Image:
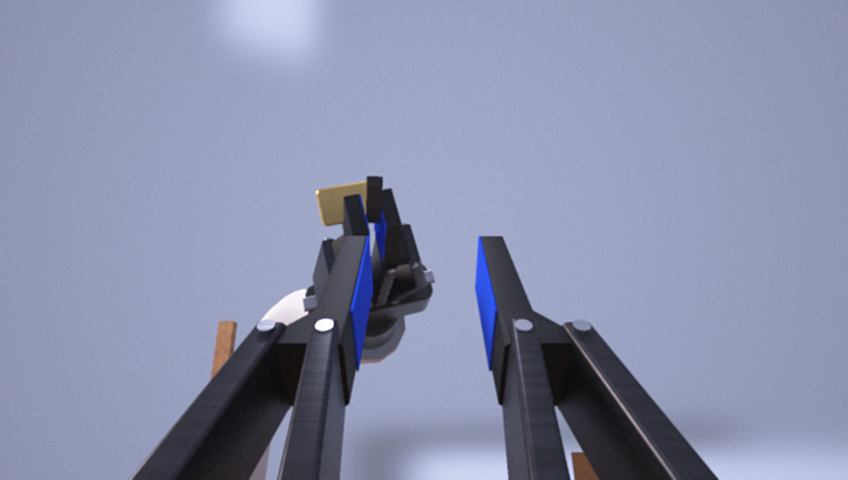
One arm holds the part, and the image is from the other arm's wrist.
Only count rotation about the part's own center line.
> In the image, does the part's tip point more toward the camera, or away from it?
toward
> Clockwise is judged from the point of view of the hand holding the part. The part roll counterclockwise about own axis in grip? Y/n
yes
